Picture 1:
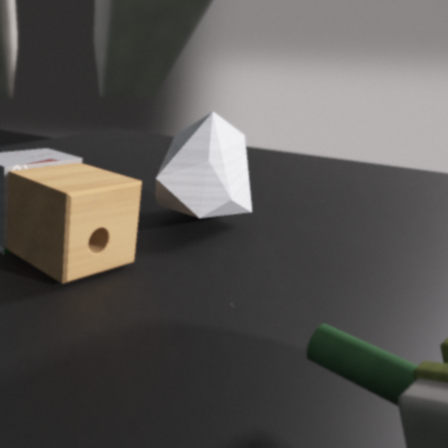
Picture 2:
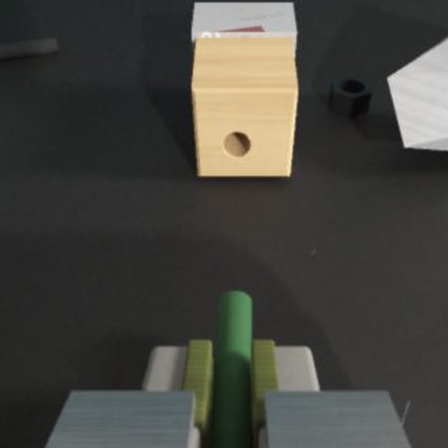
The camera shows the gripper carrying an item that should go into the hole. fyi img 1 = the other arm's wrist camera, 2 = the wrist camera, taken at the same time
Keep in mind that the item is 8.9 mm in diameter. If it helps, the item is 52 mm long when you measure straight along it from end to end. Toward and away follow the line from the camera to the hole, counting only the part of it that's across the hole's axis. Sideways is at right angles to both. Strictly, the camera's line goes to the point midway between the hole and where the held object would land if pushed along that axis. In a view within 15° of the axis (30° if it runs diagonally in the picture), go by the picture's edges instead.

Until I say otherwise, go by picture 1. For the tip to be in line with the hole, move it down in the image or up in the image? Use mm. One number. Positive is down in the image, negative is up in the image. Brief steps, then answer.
Tip at [317, 341], hole at [99, 241]
Gap along the axis ≈ 73.7 mm
Pushed straight in, it lands at [98, 239]
Its miss has a component of 0.8 px up in the image
Scale that way ≈ 2.91 px/mm
Offset = 0.8 / 2.91 = 0.3 mm
Answer: 0.3

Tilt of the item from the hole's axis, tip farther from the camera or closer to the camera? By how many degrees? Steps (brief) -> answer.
Tip at [317, 341]
10 mm back along its center line: [365, 365]
If it were straight, that would be at [366, 364]
The difference has a component of 0.2 px closer to the camera
At about 1.35 px/mm, that's 0.2 / 1.35 = 0.1 mm
Its rear end leans asin(0.1 / 10) = 1° that way, so its tip points farther from the camera
Answer: farther, 1 deg

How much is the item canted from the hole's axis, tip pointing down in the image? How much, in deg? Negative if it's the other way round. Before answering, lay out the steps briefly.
Tip at [317, 341]
10 mm back along its center line: [365, 365]
If it were straight, that would be at [366, 364]
The difference has a component of 0.8 px down in the image
At about 4.8 px/mm, that's 0.8 / 4.8 = 0.2 mm
Its rear end leans asin(0.2 / 10) = 1° that way, so its tip points up in the image
Answer: -1

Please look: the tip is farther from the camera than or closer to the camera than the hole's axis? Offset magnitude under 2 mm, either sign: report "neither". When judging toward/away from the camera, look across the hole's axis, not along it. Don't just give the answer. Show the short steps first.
Picture 1: tip at [317, 341], hole at [99, 241]
Picture 2: tip at [234, 302], hole at [236, 145]
Let g be the gap along the axis, d the offset away from picture 1's camera, and s the offset downward in picture 1
s ≈ -0.3 mm
In picture 1 it looks 53.6 mm out along the axis: 0.73 g + 0.68 d = 53.6
In picture 2 it looks -0.4 mm across the axis (right is positive): 0.88 d - 0.48 s = -0.4
Solving: g = 74.0 mm, d = -0.6 mm
Answer: neither
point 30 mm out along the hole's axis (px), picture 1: [166, 272]
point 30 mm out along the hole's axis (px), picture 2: [236, 200]
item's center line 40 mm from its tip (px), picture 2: [230, 437]
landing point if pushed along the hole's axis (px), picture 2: [235, 144]

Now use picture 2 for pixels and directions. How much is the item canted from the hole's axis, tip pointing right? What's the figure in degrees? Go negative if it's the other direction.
1

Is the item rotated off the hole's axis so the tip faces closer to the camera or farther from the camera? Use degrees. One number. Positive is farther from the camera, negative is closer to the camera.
0

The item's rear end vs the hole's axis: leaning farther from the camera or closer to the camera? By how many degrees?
0 deg
